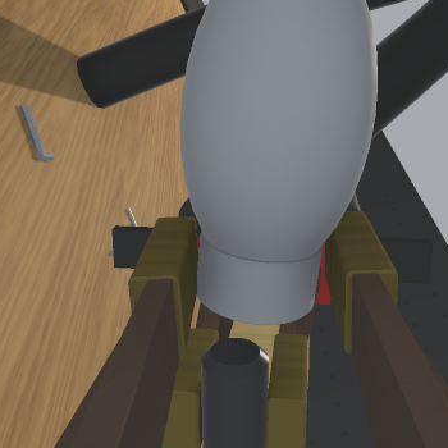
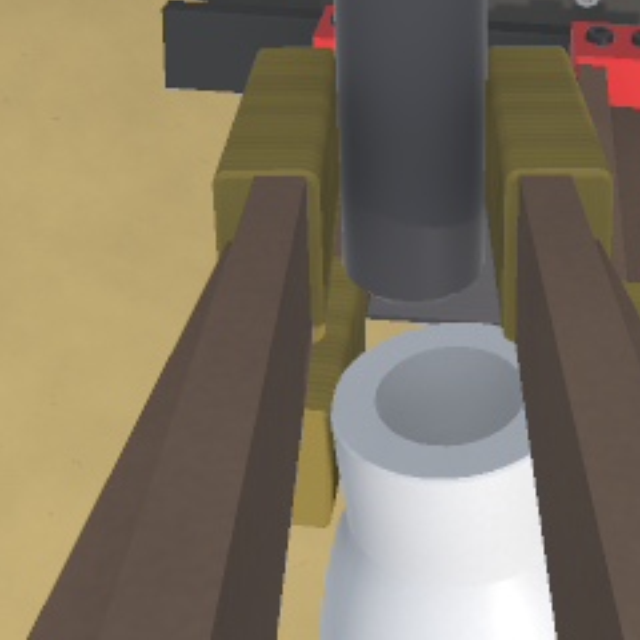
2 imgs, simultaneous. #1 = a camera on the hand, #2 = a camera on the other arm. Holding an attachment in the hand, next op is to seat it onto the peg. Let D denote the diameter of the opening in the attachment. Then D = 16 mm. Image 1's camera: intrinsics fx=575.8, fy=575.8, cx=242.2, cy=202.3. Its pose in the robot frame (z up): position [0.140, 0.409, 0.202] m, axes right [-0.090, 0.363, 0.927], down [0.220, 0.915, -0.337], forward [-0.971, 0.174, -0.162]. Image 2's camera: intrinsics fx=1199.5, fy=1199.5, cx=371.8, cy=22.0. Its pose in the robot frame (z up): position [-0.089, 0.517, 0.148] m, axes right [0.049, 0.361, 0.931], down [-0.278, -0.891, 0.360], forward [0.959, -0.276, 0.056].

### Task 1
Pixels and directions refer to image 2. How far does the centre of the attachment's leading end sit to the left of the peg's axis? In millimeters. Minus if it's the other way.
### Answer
-3.8
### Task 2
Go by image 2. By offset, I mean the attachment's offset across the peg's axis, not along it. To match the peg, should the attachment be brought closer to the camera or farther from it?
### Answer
Farther
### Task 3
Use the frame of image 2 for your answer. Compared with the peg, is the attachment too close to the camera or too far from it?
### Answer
Too close
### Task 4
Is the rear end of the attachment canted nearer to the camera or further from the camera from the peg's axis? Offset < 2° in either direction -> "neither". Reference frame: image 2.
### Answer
neither
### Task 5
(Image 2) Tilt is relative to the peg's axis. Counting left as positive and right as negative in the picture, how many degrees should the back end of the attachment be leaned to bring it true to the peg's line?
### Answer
6°
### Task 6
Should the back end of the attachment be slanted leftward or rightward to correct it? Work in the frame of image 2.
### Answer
It should be slanted leftward.
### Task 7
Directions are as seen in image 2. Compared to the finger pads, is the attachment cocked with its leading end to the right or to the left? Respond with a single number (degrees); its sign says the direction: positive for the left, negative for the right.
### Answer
8
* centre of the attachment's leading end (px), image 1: (254, 294)
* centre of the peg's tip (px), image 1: (235, 351)
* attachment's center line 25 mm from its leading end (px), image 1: (268, 184)
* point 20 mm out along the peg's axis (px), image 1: (235, 266)
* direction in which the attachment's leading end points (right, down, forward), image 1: [-0.10, 0.94, 0.32]
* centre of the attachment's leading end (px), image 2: (449, 393)
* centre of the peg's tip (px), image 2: (413, 276)
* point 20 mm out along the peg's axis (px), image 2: (415, 427)
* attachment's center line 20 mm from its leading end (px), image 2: (467, 538)
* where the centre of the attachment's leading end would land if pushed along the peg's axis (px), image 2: (449, 302)
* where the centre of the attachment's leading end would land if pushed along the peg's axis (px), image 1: (254, 340)
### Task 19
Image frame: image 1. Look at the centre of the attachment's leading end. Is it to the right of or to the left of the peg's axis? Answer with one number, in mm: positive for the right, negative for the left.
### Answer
4.2
